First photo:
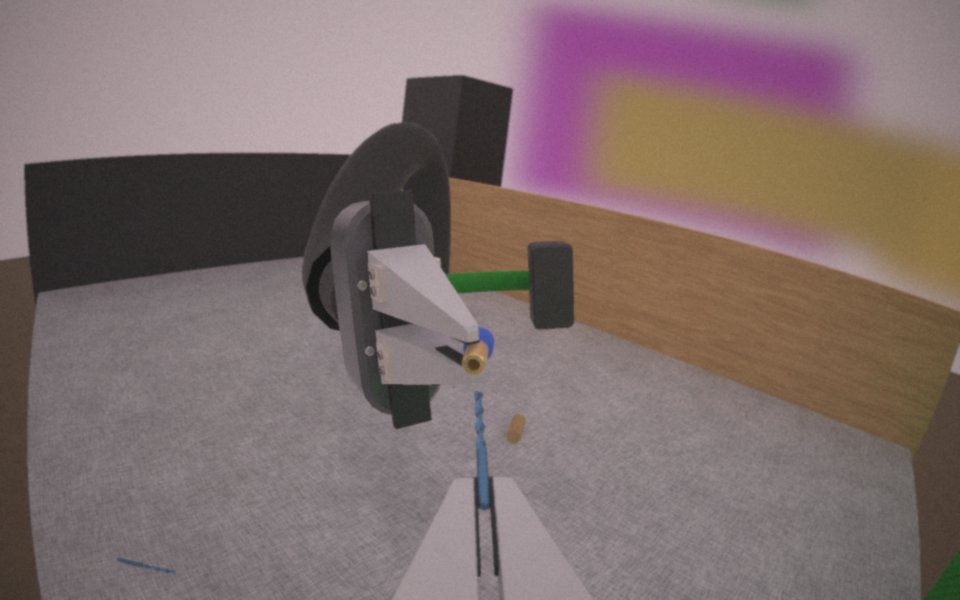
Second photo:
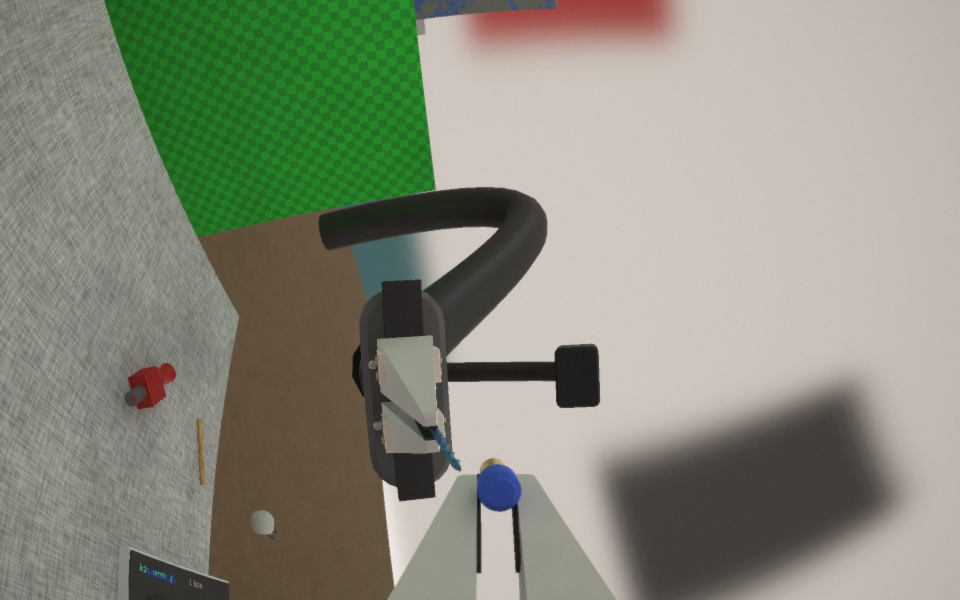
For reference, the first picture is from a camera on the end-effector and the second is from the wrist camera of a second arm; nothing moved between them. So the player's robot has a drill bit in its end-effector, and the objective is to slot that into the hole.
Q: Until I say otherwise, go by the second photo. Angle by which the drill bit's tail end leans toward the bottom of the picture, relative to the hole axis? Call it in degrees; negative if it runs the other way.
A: -7
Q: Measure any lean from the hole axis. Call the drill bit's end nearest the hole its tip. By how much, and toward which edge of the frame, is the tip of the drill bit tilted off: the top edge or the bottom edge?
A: 7° toward the bottom edge
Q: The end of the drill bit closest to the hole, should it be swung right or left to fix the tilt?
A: It should be swung left.
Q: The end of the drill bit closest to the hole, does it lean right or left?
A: It leans right.
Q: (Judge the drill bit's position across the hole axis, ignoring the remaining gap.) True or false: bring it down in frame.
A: True
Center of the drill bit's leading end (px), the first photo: (478, 393)
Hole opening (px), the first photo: (473, 364)
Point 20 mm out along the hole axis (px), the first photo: (466, 389)
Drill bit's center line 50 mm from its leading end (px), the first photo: (484, 503)
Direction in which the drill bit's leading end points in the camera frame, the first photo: [-0.03, -0.45, 0.89]
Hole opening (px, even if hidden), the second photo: (493, 470)
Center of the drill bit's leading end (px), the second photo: (458, 466)
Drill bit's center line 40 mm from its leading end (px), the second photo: (436, 433)
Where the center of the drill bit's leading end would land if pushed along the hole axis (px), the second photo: (458, 467)
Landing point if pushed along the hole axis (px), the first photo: (478, 392)
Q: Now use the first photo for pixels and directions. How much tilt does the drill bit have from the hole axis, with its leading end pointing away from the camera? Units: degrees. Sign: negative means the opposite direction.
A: -10
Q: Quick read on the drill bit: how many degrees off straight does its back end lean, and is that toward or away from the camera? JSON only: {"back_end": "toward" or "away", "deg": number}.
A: {"back_end": "away", "deg": 10}
